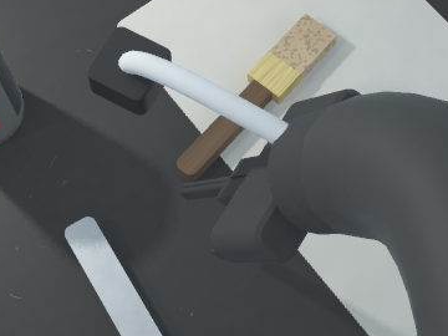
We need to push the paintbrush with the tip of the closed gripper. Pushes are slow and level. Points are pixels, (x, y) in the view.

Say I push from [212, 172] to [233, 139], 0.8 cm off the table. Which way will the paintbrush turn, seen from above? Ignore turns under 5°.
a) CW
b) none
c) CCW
b
